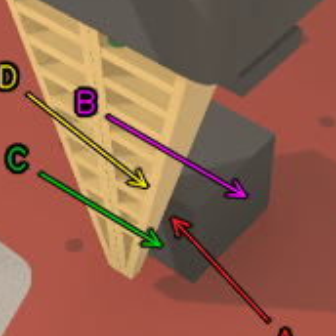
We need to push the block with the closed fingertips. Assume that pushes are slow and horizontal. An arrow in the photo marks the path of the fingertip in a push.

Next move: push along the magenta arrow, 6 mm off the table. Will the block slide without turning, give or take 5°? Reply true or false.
false

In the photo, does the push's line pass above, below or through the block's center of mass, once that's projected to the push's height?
Above it

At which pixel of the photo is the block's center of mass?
(197, 187)

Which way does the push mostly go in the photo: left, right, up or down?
right

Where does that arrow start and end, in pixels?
From (107, 116) to (244, 195)
